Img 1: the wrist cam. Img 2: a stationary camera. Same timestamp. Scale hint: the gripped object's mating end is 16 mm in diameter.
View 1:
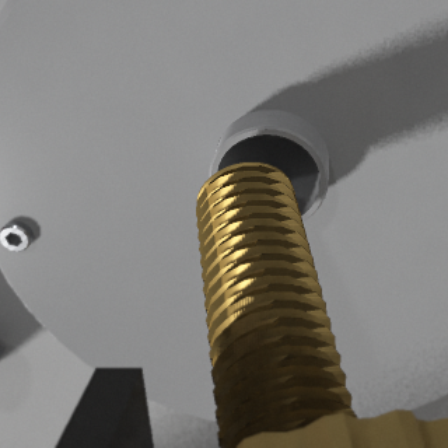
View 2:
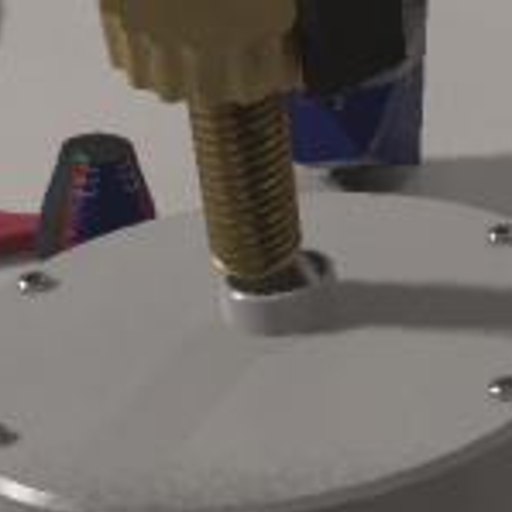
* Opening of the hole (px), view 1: [268, 181]
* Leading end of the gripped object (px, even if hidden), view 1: [245, 197]
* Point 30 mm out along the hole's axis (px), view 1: [244, 303]
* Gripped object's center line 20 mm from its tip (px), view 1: [264, 298]
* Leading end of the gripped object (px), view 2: [256, 248]
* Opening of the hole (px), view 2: [276, 271]
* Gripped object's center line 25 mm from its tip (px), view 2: [241, 135]
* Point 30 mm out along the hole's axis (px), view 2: [254, 103]
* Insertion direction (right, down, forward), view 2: [0.15, 0.80, 0.58]
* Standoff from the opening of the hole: 3.9 mm
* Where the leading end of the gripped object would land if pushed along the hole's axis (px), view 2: [259, 269]
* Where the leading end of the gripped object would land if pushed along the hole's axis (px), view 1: [248, 185]
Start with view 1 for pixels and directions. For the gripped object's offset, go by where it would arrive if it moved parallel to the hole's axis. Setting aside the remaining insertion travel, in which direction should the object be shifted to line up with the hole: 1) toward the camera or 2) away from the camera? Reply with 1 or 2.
1
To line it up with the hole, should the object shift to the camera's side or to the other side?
the camera's side
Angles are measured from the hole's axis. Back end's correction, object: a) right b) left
b
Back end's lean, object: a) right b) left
a
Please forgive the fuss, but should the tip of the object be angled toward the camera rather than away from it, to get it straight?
No
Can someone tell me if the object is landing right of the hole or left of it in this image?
It's landing left of it.
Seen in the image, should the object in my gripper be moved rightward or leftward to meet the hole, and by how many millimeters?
Rightward, 3.1 mm
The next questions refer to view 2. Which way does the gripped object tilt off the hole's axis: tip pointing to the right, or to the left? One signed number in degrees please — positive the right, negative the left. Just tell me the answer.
0
